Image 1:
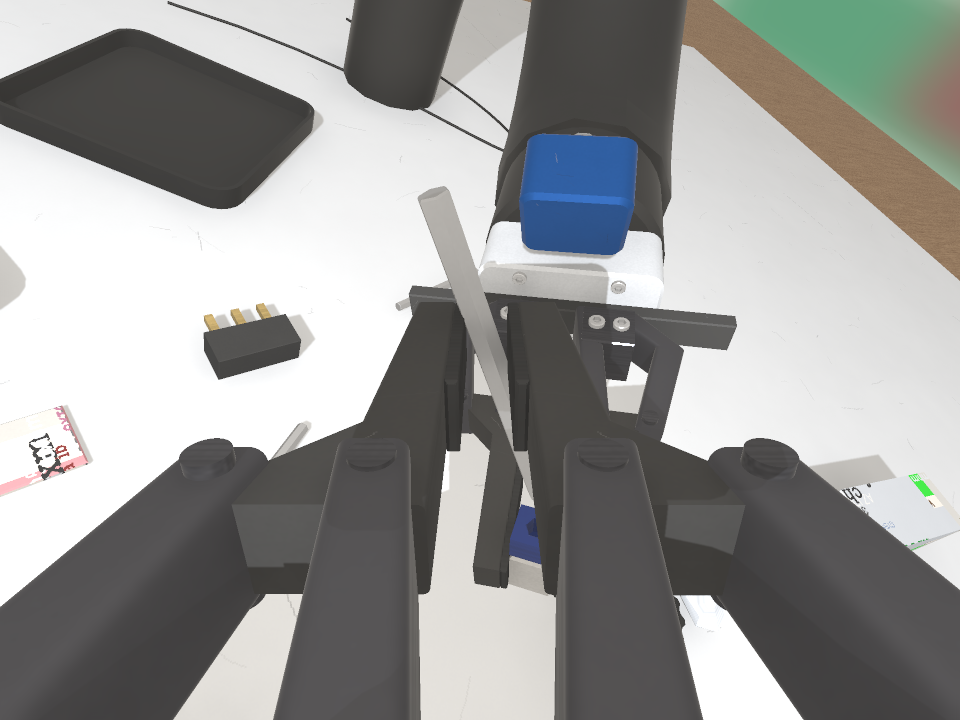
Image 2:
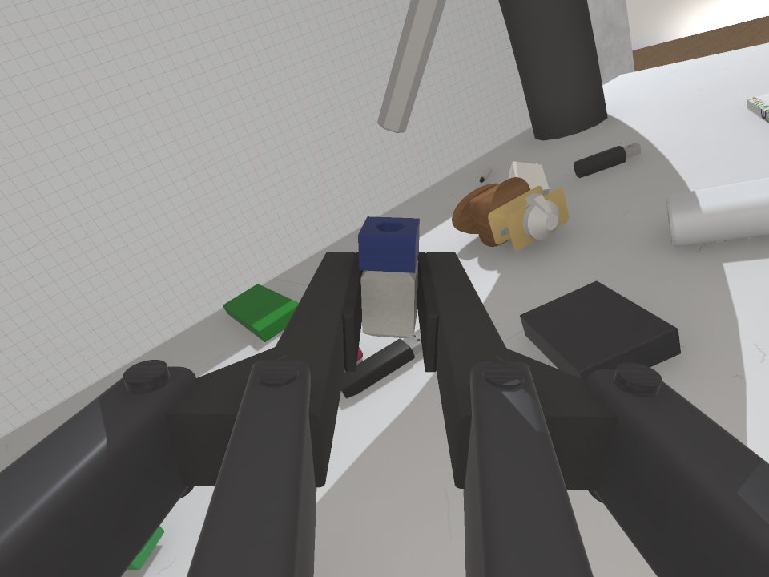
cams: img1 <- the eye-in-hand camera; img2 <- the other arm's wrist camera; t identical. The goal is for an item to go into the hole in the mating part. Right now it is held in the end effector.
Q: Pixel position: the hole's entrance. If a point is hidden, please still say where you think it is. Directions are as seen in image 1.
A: x=537, y=527
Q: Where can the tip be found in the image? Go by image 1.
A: x=539, y=492
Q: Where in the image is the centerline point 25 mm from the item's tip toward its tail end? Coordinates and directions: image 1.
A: x=508, y=405
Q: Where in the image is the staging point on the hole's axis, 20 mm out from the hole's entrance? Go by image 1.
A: x=543, y=476
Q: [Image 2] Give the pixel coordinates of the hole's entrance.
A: x=390, y=226
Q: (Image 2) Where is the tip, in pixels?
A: x=390, y=128
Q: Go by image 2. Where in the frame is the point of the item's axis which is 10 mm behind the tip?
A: x=408, y=68
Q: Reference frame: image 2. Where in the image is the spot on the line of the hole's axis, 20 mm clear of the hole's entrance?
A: x=389, y=116
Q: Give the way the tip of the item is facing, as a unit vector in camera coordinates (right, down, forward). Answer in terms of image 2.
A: [-0.28, 0.81, 0.52]
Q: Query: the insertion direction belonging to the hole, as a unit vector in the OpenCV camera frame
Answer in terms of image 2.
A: [0.01, 0.87, 0.49]
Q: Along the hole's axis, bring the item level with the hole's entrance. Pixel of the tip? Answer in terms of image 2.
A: x=391, y=222
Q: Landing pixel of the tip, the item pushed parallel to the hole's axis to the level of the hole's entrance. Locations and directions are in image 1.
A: x=535, y=535
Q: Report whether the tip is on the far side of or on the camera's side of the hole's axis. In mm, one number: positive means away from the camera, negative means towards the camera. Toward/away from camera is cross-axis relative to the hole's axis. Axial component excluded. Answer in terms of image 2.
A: 2.3
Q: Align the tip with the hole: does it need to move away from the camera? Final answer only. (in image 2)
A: No
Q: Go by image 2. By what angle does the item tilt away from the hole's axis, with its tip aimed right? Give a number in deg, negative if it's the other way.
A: -17.3
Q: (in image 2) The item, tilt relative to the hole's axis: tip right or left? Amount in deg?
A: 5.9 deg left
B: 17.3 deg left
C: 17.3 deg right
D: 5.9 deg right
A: B
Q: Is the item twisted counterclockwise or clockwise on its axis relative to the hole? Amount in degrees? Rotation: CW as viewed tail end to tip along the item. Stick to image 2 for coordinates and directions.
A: 4.5 deg counterclockwise
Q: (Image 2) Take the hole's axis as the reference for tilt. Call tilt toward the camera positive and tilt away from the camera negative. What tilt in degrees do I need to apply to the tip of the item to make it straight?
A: +3.4°
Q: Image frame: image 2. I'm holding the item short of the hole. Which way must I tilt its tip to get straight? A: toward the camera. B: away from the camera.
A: A
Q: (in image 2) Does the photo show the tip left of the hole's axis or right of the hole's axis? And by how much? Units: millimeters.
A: 0.3 mm right
